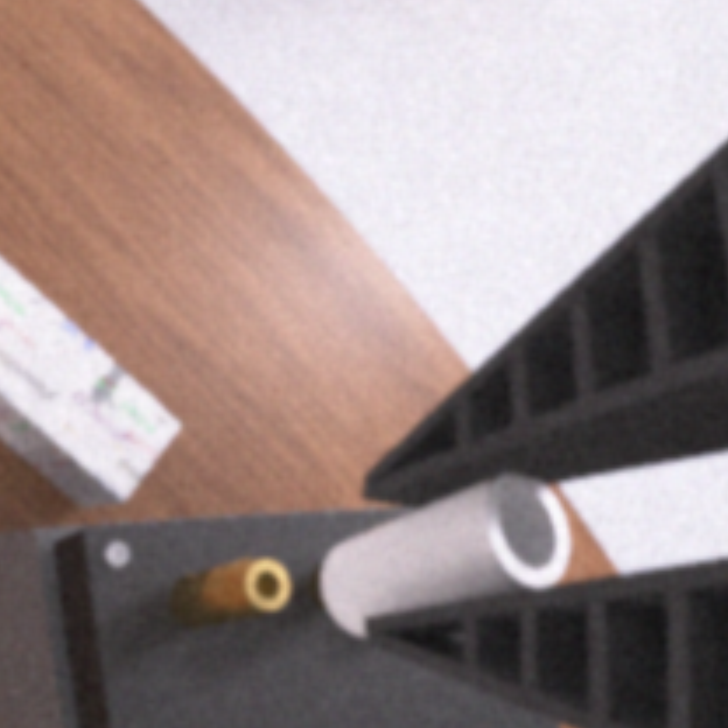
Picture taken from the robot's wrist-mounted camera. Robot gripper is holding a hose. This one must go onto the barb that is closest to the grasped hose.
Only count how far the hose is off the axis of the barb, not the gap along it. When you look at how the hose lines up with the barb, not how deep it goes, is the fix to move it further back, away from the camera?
No

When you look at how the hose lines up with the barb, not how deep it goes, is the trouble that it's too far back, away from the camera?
Yes

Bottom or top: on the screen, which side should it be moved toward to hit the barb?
top

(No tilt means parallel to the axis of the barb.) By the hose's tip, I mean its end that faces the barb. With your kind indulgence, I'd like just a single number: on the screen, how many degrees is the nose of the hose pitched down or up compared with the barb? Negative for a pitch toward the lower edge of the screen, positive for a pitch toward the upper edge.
-6°

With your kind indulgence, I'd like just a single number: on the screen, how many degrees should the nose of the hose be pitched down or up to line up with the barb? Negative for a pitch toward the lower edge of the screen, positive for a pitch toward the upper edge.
+6°
